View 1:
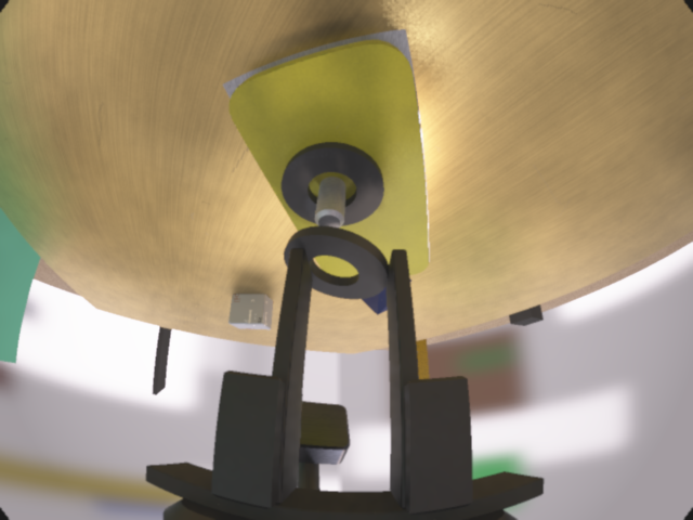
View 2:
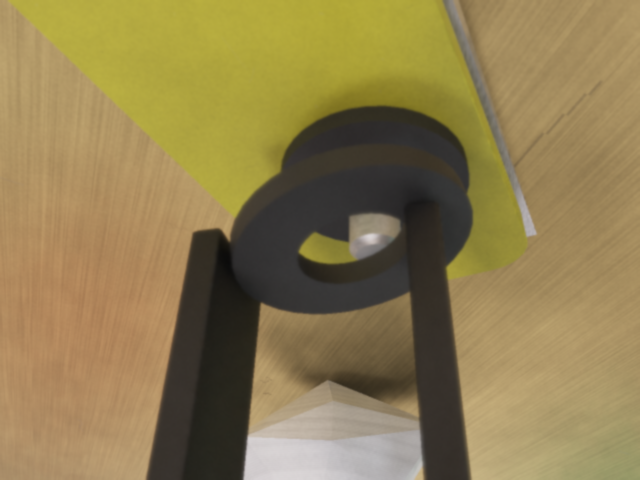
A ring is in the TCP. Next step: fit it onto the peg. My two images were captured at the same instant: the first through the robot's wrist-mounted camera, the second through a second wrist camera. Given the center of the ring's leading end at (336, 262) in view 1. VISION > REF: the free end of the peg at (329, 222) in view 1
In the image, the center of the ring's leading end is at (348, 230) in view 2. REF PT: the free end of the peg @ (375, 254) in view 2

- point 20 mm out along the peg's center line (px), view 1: (324, 272)
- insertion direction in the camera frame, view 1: [0.03, -0.82, 0.57]
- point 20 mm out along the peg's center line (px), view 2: (378, 350)
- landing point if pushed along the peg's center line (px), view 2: (348, 205)
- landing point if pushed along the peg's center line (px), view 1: (337, 251)
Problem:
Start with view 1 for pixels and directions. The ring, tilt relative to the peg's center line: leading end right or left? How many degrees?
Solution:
right, 12.5 deg
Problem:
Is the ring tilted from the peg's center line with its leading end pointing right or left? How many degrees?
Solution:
right, 12.5 deg
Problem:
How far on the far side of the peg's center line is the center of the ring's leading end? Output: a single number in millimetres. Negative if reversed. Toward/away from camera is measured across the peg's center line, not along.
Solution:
+16
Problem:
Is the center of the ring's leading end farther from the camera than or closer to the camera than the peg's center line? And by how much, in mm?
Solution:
farther, 16 mm
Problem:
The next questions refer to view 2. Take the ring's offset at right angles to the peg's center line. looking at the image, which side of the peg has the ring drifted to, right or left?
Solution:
left
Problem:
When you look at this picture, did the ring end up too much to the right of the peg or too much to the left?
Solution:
left
